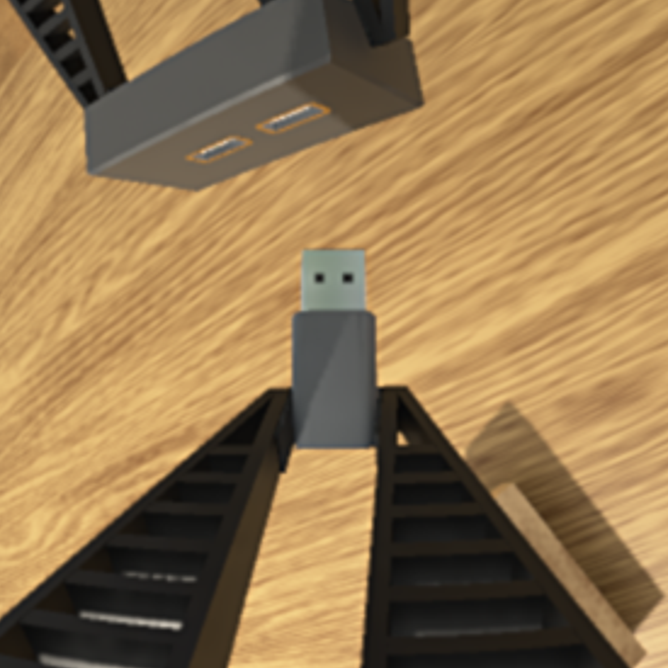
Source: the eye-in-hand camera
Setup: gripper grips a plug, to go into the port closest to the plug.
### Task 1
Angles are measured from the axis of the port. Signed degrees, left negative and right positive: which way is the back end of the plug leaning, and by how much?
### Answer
-9.3°
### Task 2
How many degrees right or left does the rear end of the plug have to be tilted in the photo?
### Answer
9.3° right.
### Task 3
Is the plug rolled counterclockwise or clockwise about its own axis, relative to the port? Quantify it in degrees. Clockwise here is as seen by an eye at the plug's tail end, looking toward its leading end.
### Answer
clockwise, 32.2 degrees
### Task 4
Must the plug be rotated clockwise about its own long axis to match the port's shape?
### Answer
no
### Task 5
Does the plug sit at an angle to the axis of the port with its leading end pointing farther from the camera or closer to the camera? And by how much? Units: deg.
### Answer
farther, 6.3 degrees
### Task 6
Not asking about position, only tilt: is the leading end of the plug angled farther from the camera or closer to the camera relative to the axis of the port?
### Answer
farther
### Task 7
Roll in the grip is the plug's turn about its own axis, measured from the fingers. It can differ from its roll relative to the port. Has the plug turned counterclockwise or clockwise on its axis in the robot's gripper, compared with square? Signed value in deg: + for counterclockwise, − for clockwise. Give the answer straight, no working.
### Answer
-5.1
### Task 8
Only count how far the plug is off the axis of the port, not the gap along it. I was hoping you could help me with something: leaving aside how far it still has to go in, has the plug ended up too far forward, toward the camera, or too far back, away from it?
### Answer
back
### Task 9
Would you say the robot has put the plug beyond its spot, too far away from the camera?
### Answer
Yes
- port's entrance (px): (292, 118)
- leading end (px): (334, 251)
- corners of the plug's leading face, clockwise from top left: (301, 249), (365, 248), (365, 254), (303, 255)
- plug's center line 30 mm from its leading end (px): (335, 410)
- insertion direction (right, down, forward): [-0.18, -0.98, 0.08]
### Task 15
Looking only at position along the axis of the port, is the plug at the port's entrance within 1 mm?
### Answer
no
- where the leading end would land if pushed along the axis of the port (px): (312, 119)
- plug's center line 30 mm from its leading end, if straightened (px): (361, 407)
